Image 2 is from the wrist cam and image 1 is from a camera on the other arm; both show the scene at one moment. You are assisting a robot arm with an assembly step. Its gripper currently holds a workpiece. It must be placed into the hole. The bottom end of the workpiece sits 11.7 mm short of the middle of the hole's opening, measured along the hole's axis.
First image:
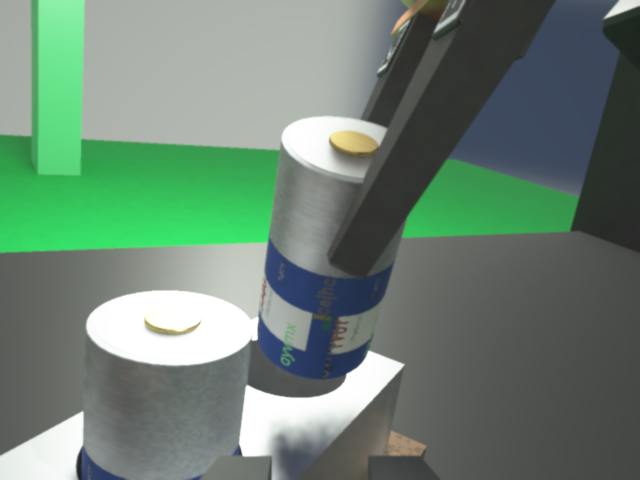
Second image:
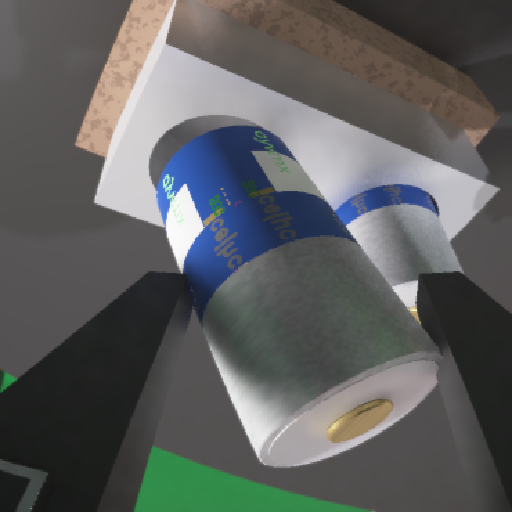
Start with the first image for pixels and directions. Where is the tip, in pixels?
(313, 336)

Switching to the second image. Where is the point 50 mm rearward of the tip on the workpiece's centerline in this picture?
(326, 365)

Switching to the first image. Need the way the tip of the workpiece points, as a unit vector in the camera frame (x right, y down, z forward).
[-0.16, 0.81, 0.57]

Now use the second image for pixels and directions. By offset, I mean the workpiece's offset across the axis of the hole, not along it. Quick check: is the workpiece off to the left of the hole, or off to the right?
It's off to the right.

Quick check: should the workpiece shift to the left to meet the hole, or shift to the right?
It should shift to the left.

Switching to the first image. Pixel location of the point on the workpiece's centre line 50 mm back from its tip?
(344, 187)

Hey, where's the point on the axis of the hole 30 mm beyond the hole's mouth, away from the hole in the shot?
(301, 271)

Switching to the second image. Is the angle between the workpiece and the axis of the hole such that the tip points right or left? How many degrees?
left, 18°

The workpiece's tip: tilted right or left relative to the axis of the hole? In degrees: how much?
left, 18°

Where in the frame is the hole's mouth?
(218, 172)

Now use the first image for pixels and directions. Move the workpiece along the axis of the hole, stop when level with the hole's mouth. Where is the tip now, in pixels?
(307, 371)

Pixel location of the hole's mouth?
(288, 365)

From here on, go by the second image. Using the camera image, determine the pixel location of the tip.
(226, 185)

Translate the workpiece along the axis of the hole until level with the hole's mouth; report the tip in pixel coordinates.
(226, 153)

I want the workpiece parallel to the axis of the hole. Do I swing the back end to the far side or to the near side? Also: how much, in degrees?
far side, 2°

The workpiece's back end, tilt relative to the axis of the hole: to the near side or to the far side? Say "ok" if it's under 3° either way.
ok

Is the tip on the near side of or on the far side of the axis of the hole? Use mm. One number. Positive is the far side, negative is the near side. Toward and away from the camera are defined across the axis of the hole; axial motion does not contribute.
-6

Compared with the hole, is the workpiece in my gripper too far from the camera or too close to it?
It's too close to the camera.

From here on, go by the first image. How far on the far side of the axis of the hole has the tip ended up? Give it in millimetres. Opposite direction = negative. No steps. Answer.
-2

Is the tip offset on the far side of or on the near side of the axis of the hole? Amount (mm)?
near side, 2 mm
